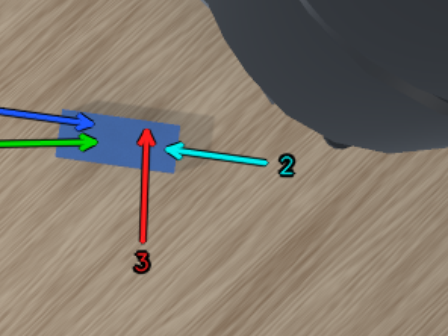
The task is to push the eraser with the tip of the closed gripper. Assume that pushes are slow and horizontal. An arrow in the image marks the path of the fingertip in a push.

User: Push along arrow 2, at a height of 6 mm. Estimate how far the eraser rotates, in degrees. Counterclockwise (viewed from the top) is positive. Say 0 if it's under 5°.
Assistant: 0
